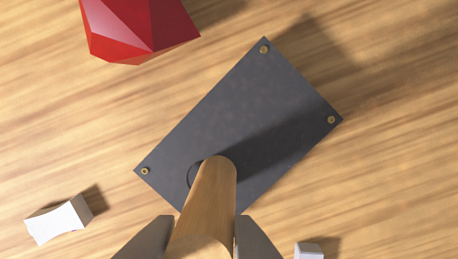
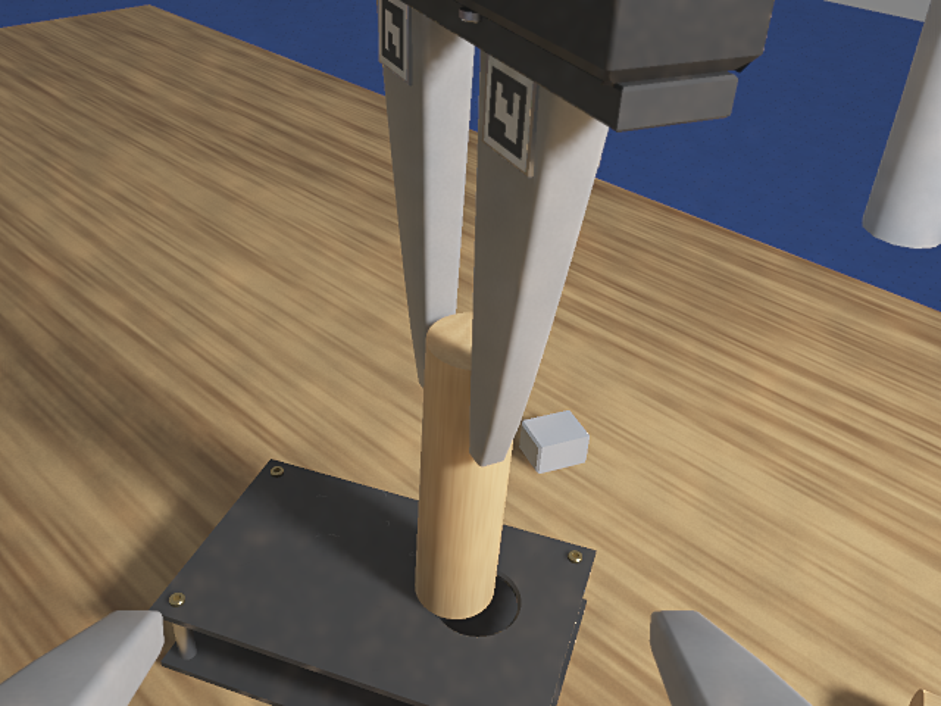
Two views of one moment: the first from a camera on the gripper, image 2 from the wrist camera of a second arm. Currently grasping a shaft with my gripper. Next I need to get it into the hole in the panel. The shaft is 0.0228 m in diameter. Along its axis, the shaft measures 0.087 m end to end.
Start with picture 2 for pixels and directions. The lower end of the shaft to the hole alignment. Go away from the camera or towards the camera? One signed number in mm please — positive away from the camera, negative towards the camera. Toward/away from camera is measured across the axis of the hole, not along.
-3.8

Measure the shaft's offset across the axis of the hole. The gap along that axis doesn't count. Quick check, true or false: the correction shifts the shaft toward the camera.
True

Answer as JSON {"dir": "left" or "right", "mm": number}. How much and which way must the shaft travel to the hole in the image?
{"dir": "right", "mm": 6.4}

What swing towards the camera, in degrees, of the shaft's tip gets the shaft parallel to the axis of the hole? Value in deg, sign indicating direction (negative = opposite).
+2

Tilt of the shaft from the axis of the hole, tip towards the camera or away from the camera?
Away

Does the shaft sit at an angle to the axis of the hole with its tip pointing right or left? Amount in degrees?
Left, 1°
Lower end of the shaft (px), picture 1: x=217, y=173
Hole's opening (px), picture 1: x=207, y=179
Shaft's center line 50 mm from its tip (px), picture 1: x=209, y=211
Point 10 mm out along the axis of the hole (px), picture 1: x=206, y=185
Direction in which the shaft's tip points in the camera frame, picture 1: [0.05, -0.19, 0.98]
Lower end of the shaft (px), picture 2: x=454, y=586
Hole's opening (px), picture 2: x=476, y=599
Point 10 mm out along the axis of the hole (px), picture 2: x=478, y=575
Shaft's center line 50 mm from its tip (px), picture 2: x=465, y=458
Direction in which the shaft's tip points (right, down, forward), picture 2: [-0.07, 0.80, 0.59]
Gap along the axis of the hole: 0.6 mm
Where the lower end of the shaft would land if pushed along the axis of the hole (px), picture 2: x=454, y=587
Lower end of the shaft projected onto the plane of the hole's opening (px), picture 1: x=217, y=173

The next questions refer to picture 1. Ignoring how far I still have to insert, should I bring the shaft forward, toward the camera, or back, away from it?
I should bring it back.

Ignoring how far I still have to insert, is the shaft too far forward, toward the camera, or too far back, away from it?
It's too far forward.
